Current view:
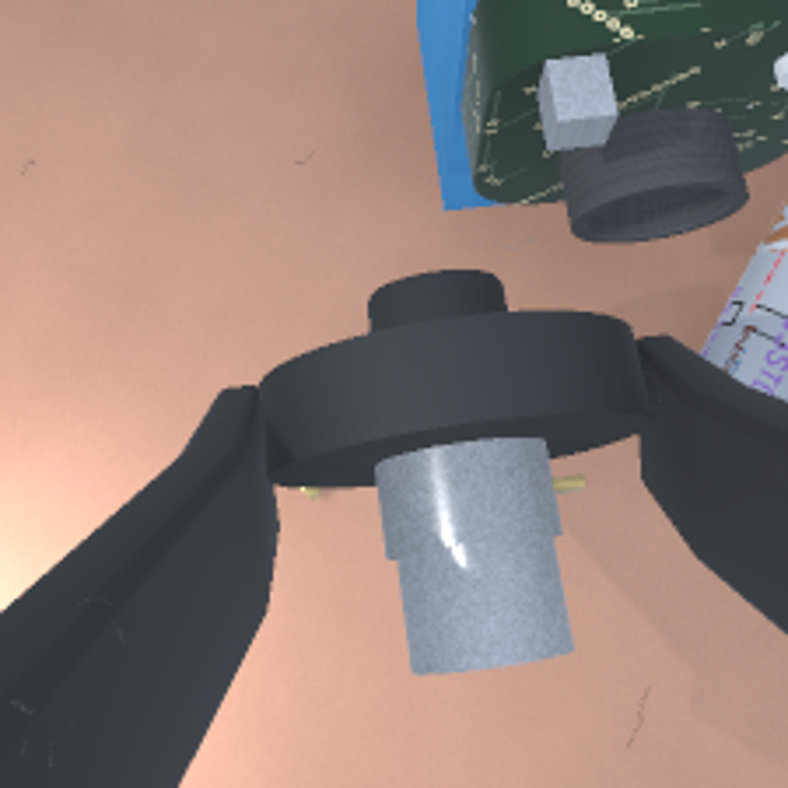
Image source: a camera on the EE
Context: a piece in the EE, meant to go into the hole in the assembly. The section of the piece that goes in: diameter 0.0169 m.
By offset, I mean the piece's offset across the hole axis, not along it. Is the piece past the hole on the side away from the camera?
No
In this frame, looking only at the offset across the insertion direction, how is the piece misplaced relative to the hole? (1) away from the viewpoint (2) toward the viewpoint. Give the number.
2
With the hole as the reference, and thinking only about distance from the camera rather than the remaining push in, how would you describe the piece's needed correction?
Further from the camera
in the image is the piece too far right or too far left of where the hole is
too far left
